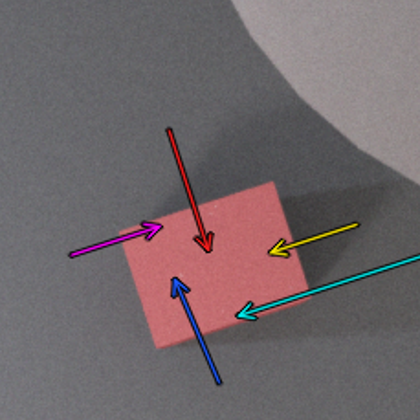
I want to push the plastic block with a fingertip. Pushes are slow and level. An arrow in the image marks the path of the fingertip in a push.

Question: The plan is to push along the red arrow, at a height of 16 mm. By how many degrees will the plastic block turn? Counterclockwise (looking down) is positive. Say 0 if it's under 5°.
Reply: 0
